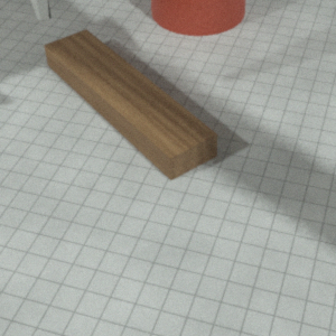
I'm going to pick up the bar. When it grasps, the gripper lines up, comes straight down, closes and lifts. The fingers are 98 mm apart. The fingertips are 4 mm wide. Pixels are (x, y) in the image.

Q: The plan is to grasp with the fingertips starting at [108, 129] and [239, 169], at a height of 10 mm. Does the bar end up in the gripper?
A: No.
